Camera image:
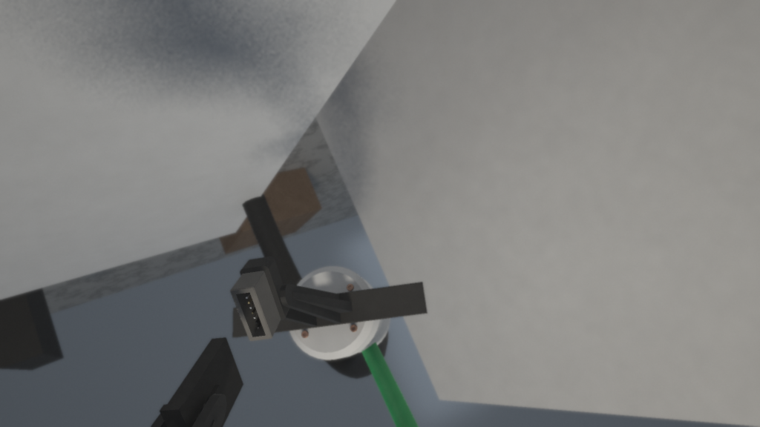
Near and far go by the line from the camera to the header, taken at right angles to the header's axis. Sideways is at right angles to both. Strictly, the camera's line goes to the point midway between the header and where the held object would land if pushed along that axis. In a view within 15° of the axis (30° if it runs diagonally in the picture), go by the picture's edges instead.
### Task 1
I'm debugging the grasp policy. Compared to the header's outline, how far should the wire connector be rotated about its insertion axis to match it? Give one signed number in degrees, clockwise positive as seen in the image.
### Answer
-2°
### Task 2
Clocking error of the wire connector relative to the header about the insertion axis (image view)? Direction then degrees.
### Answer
CW 2 deg
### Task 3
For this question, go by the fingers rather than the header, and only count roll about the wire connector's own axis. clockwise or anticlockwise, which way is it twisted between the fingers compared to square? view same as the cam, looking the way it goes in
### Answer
anticlockwise
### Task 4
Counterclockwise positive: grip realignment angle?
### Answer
-10°
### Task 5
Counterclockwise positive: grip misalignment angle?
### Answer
+10°
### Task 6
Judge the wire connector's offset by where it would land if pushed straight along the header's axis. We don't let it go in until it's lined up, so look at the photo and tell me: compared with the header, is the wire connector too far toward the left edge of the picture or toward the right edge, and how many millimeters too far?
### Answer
Toward the right edge, 1.3 mm
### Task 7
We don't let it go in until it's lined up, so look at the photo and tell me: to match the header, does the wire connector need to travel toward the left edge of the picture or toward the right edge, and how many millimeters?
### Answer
Toward the left edge, 1.3 mm
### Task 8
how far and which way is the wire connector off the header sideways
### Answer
1.3 mm right
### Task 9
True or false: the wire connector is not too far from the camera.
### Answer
True
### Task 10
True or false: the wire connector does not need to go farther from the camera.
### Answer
False
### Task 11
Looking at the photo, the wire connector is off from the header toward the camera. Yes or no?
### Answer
Yes
